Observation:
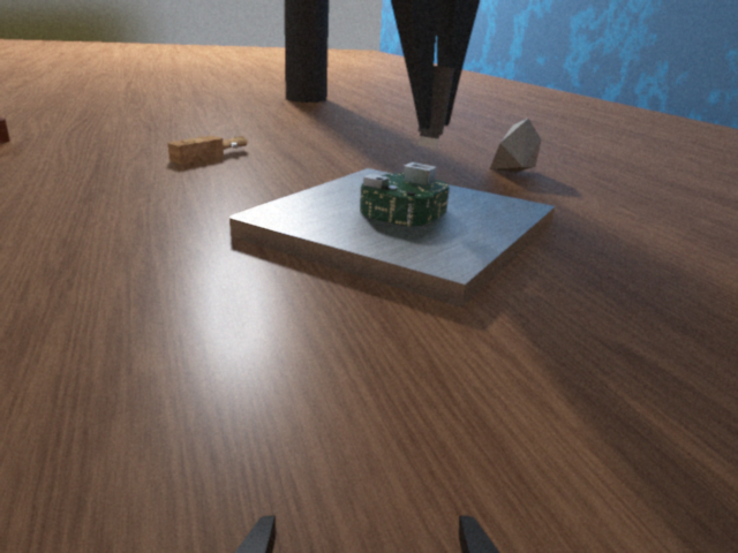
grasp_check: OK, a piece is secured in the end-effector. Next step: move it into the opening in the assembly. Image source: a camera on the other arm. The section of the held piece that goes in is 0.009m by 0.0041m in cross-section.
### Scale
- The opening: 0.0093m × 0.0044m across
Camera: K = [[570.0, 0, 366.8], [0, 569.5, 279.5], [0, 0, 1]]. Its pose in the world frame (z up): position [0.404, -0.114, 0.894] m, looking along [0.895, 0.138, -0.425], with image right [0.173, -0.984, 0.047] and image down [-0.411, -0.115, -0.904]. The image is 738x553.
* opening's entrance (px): (420, 166)
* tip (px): (427, 146)
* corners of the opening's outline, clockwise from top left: (409, 165), (414, 163), (430, 167), (426, 168)
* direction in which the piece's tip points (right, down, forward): [-0.13, 0.93, 0.33]
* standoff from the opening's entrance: 9.1 mm
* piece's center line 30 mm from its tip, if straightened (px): (433, 82)
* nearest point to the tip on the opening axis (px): (421, 147)
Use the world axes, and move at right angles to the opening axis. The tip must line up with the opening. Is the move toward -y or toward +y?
+y
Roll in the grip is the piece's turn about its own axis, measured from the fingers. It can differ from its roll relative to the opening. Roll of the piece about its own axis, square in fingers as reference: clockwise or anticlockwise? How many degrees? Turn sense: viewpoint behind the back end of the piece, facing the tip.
Hard to tell from this view: probably between 14° anticlockwise and 44° anticlockwise. A closer look or another angle would help.
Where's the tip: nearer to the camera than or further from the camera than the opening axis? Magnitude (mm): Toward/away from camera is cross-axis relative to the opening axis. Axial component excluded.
Unclear from this view: somewhere between 5.0 mm nearer and 6.0 mm further. A closer look or another angle would help.
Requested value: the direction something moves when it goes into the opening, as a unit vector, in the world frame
[0.00, 0.00, -1.00]
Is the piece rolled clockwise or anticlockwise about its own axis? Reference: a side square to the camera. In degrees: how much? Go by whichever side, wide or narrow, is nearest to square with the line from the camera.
Unclear from this view: probably between 22° clockwise and 8° anticlockwise. I'd look again from closer, or from another side.
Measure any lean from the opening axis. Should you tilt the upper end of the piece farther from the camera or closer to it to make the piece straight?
closer
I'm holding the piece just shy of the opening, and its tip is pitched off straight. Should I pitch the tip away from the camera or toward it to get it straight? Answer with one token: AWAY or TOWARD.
AWAY
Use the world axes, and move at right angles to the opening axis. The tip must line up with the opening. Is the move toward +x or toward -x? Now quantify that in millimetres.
Unclear from this view: probably between 11.0 mm -x and 0.0 mm. I'd look again from closer, or from another side.
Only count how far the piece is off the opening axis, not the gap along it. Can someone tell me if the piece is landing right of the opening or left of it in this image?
It's landing right of it.
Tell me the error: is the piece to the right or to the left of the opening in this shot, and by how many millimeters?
To the right, 2.9 millimeters
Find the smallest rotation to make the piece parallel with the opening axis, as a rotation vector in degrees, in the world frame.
[-4, -6, 0]
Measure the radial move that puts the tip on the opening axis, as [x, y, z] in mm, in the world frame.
[-4.5, 2.6, 0.0]
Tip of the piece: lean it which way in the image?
Right
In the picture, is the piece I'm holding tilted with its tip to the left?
Yes
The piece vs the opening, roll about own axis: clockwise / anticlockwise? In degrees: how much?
Hard to tell from this view: probably between 10° clockwise and 19° anticlockwise. I'd look again from closer, or from another side.
